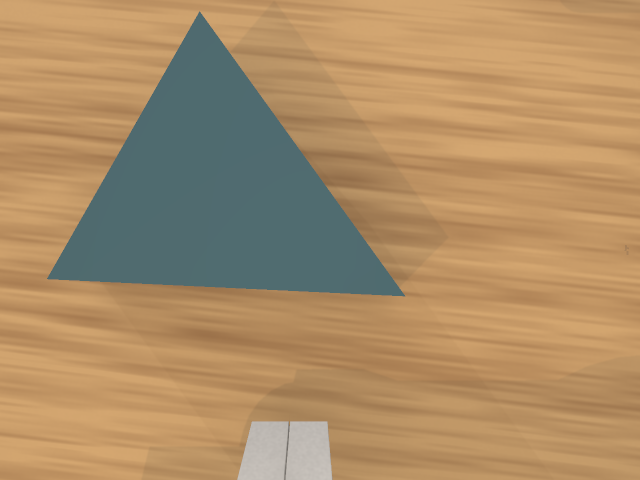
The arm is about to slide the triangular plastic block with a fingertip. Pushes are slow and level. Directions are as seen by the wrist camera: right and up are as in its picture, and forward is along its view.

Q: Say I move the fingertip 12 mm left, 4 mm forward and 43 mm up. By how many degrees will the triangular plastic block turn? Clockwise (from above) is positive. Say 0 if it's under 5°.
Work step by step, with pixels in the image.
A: The push goes from [291, 450] to [235, 241].
In the image, it goes mostly up.
The center of mass is at [228, 202].
The push's line passes through the center of mass.
Pushing up, through the center of mass, slides it with almost no turn.
Answer: 0

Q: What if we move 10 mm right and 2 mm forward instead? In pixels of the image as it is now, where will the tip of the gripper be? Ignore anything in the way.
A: [339, 447]
